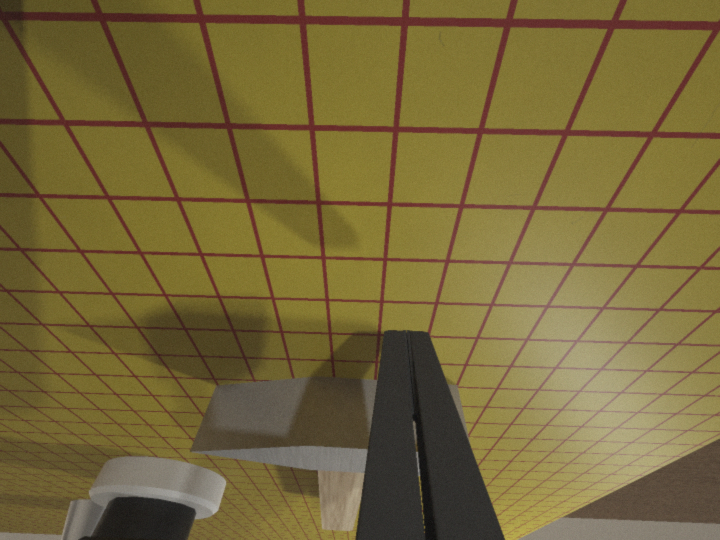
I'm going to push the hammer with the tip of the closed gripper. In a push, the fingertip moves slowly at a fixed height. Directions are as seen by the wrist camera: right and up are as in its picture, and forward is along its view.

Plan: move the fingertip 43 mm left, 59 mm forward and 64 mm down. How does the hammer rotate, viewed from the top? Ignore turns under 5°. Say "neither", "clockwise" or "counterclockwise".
counterclockwise
